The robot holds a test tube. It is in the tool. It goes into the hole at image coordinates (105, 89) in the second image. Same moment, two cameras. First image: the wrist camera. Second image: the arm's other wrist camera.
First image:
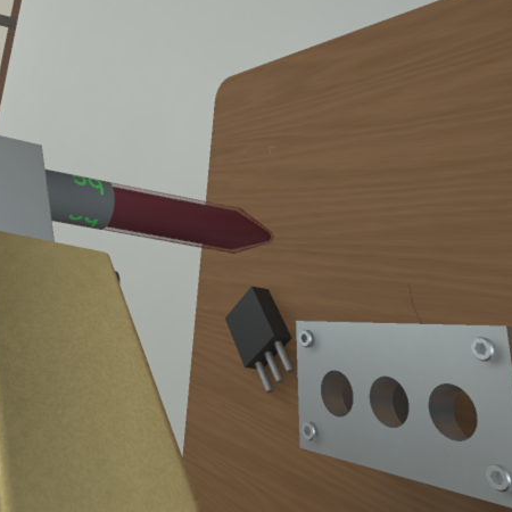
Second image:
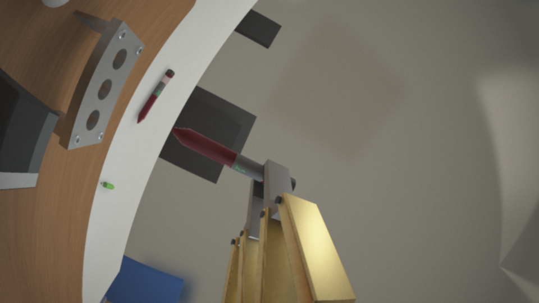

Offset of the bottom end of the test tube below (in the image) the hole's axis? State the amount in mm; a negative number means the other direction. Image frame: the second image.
2.7

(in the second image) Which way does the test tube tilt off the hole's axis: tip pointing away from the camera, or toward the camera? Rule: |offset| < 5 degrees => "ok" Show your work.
If it were straight, the test tube would be seen about 80° from end-on
It's seen about 80° from end-on
Its tail end leans 80 - 80 = 0°
=> ok

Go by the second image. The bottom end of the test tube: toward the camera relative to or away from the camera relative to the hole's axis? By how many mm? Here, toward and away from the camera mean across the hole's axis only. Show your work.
The second image: tip at (172, 129), hole at (105, 89)
The first image: tip at (270, 237), hole at (388, 401)
Let g be the gap along the axis, d the offset away from the second image's camera, and s the offset downward in the second image
s ≈ 2.7 mm
In the second image it looks 55.6 mm out along the axis: 0.85 g + 0.53 d - 0.01 s = 55.6
In the first image it looks -37.0 mm across the axis (down is positive): -0.99 d + 0.13 s = -37.0
Solving: g = 41.9 mm, d = 37.7 mm
=> 37.7 mm away

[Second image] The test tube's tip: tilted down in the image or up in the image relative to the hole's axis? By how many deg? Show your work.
Tip at (172, 129)
50 mm back along its center line: (234, 160)
If it were straight, that would be at (234, 159)
The difference has a component of 1.0 px down in the image
At about 1.38 px/mm, that's 1.0 / 1.38 = 0.7 mm
Its tail end leans asin(0.7 / 50) = 1° that way, so its tip points up in the image
=> 1 degree up

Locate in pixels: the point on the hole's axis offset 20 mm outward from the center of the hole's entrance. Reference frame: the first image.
(326, 392)

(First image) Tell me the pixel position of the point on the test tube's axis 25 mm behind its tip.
(188, 221)

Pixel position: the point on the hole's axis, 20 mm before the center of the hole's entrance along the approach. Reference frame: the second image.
(130, 103)

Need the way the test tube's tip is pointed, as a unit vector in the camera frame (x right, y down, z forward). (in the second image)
[-0.85, -0.44, -0.29]

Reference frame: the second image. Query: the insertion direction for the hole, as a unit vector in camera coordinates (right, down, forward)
[-0.85, -0.43, -0.30]

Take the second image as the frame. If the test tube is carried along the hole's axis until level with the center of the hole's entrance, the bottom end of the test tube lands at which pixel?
(125, 105)

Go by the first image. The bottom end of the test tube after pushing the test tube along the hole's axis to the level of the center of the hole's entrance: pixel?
(398, 262)

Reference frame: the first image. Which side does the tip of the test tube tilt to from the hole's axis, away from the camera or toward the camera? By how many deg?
1 degree away
